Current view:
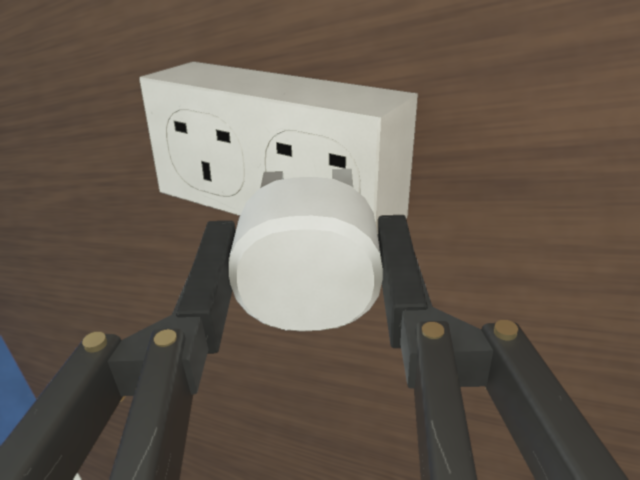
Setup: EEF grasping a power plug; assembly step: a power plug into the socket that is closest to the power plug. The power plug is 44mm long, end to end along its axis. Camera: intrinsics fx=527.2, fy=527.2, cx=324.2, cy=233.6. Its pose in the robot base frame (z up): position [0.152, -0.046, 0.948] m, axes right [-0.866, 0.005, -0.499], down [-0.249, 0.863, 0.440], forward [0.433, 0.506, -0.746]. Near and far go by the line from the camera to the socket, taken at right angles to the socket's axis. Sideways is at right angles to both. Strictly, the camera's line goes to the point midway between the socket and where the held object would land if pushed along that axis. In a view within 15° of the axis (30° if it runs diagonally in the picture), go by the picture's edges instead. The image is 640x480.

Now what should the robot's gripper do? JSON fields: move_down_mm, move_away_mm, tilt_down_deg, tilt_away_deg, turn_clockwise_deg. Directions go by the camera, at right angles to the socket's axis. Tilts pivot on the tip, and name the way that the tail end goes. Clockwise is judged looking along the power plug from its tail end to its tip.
{"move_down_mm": -5.6, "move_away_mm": 7.2, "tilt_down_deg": -22, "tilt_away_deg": 21, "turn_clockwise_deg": 1}

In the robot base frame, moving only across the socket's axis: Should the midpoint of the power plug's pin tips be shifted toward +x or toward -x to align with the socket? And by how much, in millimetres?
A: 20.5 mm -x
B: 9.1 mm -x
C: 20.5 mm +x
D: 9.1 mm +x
D

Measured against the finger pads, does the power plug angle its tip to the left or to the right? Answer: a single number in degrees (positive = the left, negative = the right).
0.0

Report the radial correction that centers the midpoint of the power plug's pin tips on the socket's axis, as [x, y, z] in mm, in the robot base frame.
[9.1, 0.6, 0.0]

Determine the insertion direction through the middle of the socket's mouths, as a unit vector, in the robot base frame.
[0.00, 0.00, -1.00]

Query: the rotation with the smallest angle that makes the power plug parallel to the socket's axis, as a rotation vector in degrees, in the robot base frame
[4, 30, 0]
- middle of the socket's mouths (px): [310, 179]
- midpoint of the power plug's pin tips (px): [309, 200]
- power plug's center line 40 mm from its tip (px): [306, 274]
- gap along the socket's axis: 15.5 mm
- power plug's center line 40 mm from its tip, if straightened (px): [234, 257]
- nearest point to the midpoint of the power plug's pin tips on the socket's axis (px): [286, 196]
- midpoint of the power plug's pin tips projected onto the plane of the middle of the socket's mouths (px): [332, 183]
